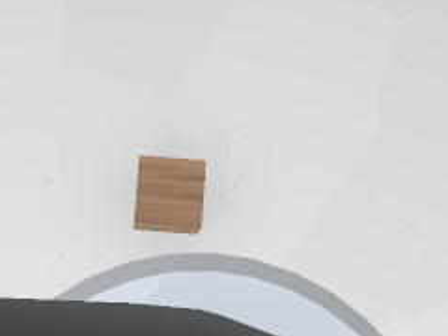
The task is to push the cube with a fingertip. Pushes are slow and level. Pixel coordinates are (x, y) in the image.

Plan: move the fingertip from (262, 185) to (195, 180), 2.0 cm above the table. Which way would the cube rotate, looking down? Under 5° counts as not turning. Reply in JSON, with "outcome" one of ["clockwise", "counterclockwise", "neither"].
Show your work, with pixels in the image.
In the image, it goes mostly left.
The center of mass is at (168, 195).
The push's line passes above the center of mass.
Pushing left, above the center of mass, turns it counterclockwise.
Answer: {"outcome": "counterclockwise"}
